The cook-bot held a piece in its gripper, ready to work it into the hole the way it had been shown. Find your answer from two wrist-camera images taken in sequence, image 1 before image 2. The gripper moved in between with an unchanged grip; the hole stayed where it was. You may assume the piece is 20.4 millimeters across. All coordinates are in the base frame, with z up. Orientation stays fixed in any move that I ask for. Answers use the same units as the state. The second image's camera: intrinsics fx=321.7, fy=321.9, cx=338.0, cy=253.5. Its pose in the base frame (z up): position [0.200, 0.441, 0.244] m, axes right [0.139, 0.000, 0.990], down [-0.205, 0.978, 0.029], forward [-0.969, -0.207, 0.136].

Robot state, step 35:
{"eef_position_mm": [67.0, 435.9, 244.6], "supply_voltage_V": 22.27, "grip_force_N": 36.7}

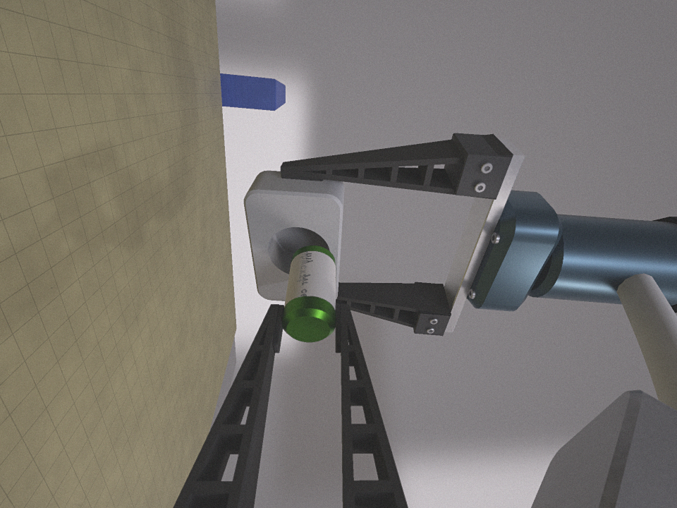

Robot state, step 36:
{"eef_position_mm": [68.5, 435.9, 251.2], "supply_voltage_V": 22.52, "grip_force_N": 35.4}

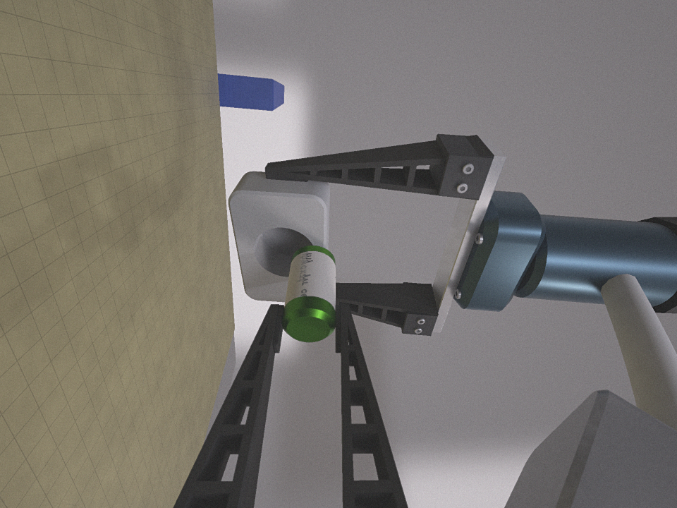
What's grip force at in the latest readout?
35.4 N
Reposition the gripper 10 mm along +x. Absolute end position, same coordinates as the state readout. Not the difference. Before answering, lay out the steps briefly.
Now at [68.5, 435.9, 251.2]
Move by [10.0, 0.0, 0.0]
x: 68.5 + 10.0 = 78.5
y: 435.9 + 0.0 = 435.9
z: 251.2 + 0.0 = 251.2
Final answer: [78.5, 435.9, 251.2]
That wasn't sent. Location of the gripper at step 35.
[67.0, 435.9, 244.6]
